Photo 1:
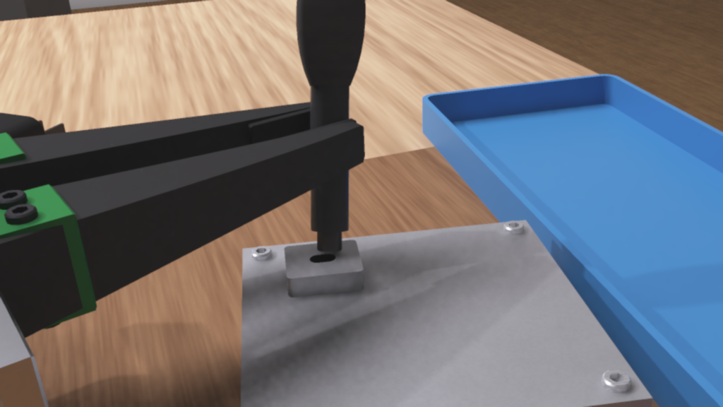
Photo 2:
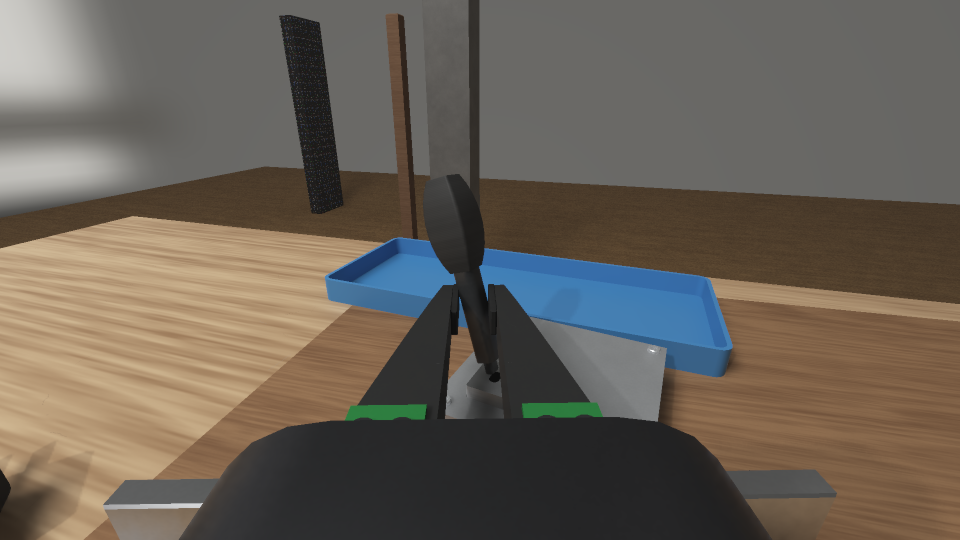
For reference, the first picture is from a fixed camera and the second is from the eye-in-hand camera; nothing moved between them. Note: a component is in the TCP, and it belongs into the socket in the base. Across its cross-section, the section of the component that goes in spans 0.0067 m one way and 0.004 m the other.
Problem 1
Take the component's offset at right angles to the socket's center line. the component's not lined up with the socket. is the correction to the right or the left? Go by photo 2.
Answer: to the right
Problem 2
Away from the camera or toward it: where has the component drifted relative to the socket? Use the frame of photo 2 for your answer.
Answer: Away from it
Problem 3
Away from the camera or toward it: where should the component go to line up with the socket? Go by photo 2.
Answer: Toward it
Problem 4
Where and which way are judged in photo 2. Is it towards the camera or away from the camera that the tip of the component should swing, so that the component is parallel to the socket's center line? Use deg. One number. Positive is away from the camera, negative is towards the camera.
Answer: 12
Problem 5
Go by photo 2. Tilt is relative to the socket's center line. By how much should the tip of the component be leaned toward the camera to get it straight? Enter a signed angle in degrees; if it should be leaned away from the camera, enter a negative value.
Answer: -12°
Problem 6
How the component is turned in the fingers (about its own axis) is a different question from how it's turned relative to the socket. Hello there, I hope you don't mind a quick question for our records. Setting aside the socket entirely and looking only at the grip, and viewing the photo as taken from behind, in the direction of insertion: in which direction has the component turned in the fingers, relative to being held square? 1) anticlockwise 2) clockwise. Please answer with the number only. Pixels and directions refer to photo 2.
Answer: 2
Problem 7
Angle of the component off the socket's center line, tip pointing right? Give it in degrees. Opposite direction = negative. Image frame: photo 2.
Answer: 14
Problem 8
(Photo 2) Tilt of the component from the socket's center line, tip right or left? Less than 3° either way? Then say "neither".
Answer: right
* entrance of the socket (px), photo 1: x=322, y=258
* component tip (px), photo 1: x=329, y=250
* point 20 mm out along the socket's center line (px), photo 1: x=317, y=190
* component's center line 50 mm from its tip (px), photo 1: x=329, y=62
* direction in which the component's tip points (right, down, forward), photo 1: [-0.01, 0.99, 0.14]
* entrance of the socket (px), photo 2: x=495, y=377
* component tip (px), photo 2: x=492, y=370
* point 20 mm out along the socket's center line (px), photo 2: x=496, y=334
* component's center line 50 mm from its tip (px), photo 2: x=462, y=254
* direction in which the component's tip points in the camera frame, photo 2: [0.24, 0.96, 0.17]
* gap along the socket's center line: 1 mm
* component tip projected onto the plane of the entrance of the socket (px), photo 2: x=492, y=372
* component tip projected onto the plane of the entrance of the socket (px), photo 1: x=329, y=253
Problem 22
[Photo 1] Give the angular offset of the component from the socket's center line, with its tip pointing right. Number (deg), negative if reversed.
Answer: -4
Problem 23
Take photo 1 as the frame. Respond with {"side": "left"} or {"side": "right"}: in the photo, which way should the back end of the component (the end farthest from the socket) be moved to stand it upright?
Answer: {"side": "left"}
